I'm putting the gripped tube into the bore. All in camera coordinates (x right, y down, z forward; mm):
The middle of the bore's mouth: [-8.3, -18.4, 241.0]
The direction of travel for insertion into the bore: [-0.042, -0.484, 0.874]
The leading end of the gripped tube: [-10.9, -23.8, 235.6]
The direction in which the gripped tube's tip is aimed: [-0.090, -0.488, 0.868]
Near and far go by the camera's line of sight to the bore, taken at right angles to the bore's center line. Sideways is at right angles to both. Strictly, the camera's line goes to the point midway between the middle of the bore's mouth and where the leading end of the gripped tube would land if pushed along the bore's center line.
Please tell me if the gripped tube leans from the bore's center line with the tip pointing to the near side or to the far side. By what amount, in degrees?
0°
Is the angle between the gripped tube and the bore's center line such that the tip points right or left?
Left
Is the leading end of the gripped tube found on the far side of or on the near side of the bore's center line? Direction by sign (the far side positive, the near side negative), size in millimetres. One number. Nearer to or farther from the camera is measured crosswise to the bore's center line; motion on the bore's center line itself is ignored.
-7
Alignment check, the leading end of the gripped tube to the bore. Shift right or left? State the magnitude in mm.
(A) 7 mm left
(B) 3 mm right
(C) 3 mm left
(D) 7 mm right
B
